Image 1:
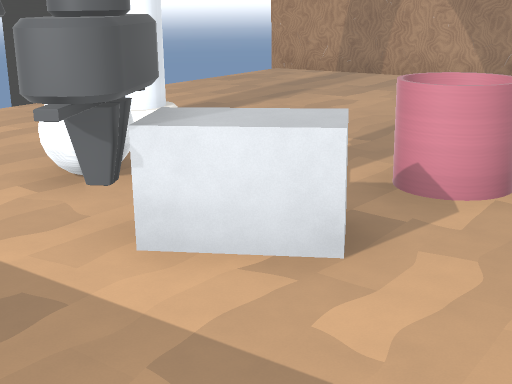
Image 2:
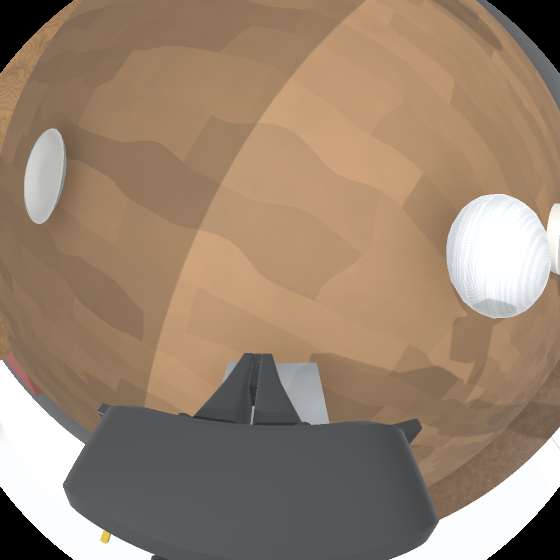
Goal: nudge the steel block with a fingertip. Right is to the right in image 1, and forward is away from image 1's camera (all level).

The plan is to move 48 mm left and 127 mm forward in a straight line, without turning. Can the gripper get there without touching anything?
No.
